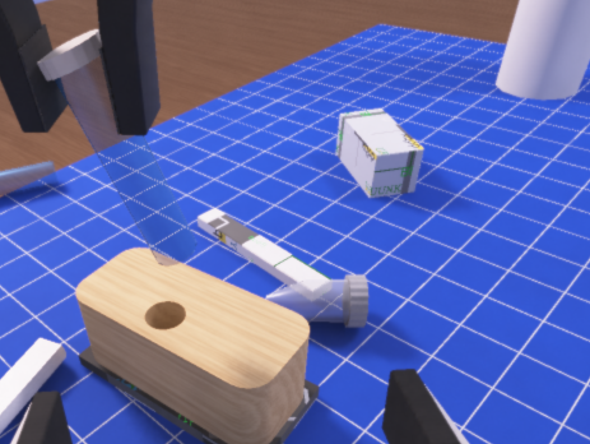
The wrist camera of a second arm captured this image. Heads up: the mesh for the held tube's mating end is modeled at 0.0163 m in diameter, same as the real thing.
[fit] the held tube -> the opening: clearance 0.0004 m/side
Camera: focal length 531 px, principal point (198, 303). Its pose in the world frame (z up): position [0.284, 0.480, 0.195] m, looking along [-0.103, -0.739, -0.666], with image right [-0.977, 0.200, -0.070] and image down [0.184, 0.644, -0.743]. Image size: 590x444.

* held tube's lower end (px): (177, 253)
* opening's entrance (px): (165, 315)
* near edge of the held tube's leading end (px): (178, 263)
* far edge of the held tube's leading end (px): (176, 243)
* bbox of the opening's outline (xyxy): [144, 301, 186, 329]
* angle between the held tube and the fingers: 20°
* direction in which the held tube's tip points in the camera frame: [0.39, 0.73, 0.56]
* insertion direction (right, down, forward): [0.07, 0.74, 0.67]
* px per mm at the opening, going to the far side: 1.6
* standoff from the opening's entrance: 32.1 mm
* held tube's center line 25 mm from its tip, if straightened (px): (170, 193)
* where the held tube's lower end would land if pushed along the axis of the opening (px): (185, 316)
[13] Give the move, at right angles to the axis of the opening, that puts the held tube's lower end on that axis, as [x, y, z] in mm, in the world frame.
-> [7.8, -3.1, 0.0]
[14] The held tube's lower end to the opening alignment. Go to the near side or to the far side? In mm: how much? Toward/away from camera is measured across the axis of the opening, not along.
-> far side, 2.5 mm
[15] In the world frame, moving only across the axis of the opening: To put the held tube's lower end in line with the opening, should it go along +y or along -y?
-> -y
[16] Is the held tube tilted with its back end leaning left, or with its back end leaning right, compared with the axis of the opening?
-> left
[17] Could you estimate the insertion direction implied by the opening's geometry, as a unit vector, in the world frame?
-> [0.00, 0.00, -1.00]
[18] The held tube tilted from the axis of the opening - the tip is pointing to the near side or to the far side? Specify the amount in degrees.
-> near side, 7°
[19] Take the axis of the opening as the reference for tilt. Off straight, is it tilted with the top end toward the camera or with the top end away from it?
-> Top away
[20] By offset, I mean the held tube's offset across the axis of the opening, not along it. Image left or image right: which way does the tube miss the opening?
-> Image right
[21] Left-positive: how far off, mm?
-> -8.0 mm
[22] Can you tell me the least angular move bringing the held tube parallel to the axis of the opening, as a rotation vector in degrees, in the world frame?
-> [-8, -18, 0]
